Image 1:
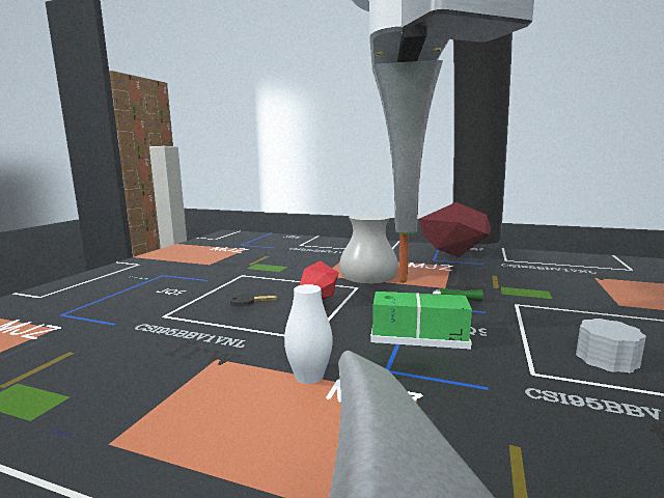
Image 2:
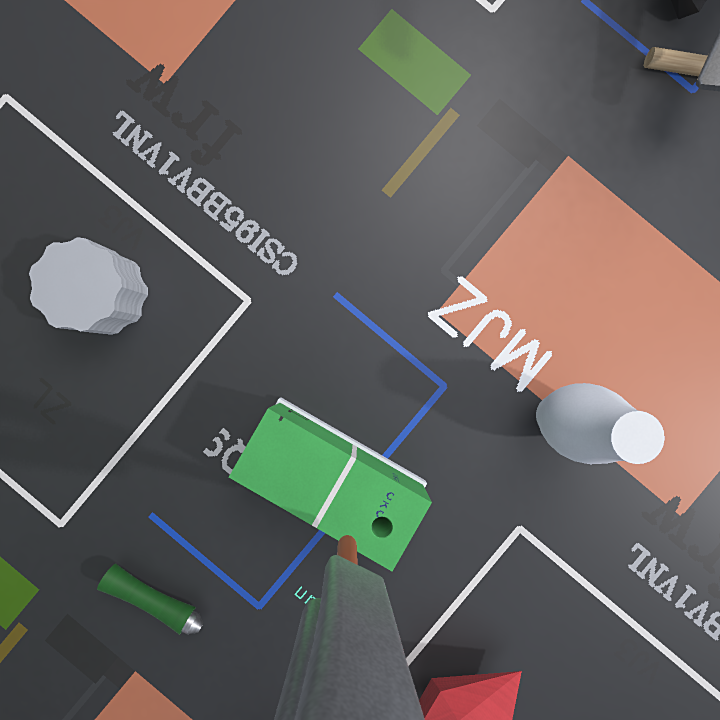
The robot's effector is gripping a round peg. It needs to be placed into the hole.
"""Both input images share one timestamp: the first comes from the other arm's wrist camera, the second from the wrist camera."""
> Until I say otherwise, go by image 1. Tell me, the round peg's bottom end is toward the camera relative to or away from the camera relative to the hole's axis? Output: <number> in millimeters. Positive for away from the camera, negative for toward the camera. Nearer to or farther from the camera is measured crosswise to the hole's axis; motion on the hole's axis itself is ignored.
+7

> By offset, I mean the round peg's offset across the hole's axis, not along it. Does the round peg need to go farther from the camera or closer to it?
Closer to the camera, by 7 mm.

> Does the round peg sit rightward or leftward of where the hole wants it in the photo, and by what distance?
Rightward, 9 mm

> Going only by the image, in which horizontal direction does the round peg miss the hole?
Rightward
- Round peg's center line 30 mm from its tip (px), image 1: [404, 242]
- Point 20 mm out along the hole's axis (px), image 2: [384, 551]

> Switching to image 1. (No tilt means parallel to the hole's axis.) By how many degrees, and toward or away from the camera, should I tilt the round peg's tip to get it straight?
2 degrees, toward the camera.
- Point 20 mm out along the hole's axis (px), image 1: [390, 270]
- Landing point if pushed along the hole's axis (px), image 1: [402, 294]
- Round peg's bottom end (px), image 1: [403, 282]
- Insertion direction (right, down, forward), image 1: [0.01, 0.97, 0.23]
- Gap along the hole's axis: 9 mm
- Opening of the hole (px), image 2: [381, 527]
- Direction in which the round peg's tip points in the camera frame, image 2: [-0.02, 0.03, 1.00]
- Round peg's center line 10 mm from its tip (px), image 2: [347, 553]
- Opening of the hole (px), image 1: [389, 297]
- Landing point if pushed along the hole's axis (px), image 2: [348, 531]
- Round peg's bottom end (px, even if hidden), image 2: [347, 541]

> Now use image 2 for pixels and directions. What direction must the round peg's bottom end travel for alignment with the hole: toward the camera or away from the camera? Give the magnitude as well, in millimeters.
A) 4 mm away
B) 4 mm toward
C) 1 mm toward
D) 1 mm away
C

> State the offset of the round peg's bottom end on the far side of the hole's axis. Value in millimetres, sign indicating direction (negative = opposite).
+1
